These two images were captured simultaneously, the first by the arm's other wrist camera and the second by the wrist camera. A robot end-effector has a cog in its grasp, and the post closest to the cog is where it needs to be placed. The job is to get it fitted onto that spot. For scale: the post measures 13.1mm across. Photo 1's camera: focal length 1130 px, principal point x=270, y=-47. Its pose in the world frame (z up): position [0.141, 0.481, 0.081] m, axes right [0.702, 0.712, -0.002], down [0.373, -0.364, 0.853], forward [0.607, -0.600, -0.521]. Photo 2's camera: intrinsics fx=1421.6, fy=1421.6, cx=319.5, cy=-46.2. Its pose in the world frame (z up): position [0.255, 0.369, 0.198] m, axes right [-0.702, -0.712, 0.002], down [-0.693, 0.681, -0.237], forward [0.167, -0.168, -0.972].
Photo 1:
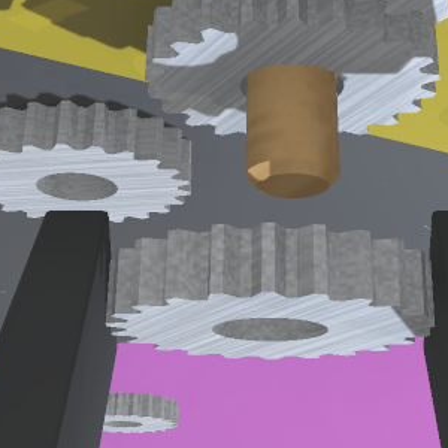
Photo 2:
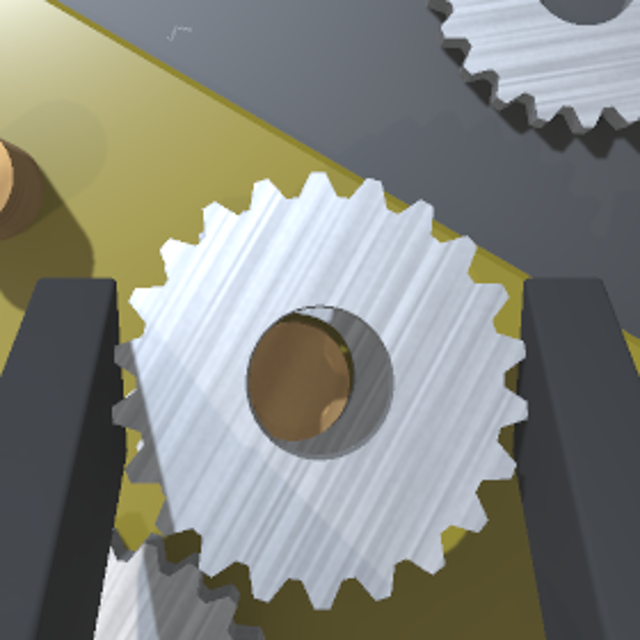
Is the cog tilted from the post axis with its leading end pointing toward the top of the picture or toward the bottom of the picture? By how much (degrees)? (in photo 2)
Down, 2°
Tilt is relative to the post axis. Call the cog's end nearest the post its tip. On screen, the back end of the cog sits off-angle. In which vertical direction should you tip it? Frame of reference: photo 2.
Down
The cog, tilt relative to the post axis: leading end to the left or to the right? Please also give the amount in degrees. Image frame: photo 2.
0°
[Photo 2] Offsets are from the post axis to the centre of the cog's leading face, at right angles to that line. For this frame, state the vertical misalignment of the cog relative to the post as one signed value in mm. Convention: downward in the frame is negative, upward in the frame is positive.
+1 mm
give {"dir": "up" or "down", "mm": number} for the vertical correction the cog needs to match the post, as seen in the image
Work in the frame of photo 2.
{"dir": "down", "mm": 1}
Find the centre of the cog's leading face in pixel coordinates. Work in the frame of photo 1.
x=270, y=267
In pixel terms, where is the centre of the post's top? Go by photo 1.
x=292, y=186
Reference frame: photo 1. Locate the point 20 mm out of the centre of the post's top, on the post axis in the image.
x=293, y=334
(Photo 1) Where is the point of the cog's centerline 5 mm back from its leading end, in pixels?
x=270, y=305
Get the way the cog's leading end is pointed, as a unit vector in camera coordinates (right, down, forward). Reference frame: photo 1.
[0.01, -0.87, 0.49]
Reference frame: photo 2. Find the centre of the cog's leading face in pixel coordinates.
x=319, y=380
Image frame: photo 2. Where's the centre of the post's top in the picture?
x=292, y=382
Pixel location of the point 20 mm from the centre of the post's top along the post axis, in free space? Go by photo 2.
x=289, y=393
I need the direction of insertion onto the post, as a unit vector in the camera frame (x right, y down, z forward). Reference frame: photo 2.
[0.00, 0.24, 0.97]
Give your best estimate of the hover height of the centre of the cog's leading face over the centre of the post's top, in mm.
11 mm
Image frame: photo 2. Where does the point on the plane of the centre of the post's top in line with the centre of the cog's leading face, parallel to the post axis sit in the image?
x=319, y=375
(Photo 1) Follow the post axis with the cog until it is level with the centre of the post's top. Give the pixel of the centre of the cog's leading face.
x=270, y=188
